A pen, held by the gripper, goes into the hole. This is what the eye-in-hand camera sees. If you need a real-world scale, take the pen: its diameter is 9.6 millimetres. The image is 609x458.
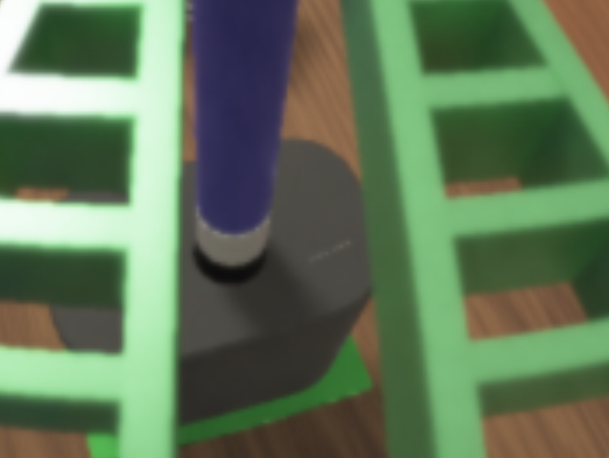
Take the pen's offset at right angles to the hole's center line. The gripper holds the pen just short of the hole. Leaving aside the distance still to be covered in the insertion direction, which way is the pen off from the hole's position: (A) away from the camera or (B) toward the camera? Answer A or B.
A
